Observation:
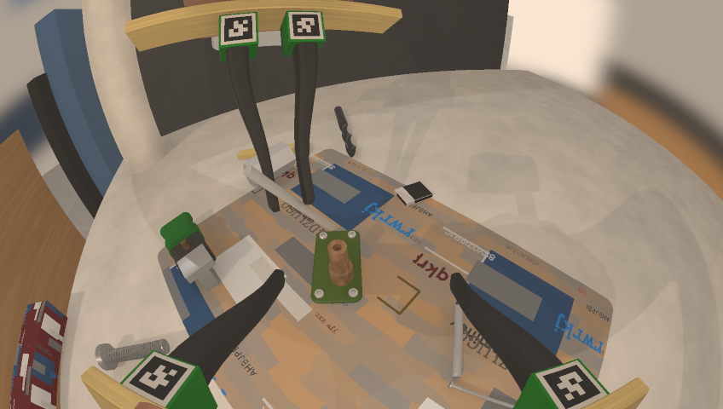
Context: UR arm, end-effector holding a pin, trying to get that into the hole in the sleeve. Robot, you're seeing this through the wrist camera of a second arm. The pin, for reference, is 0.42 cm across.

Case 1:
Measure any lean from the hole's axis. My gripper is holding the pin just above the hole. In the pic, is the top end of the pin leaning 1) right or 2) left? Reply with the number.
2
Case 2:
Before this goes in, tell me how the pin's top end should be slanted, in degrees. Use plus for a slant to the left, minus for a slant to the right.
-25°
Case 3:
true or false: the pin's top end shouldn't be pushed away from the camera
false
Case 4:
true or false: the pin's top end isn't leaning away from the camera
true
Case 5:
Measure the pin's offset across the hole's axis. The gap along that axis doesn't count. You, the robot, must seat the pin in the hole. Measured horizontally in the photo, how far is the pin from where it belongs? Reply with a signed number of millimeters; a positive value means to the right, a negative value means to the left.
-1.0 mm
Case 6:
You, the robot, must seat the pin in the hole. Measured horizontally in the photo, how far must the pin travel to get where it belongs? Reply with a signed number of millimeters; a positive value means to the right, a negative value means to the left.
+1.0 mm
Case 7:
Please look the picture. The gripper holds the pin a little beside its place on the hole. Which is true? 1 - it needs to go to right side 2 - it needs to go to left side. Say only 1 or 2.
1
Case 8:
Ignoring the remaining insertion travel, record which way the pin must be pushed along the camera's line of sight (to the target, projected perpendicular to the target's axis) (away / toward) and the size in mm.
Toward, 7.9 mm
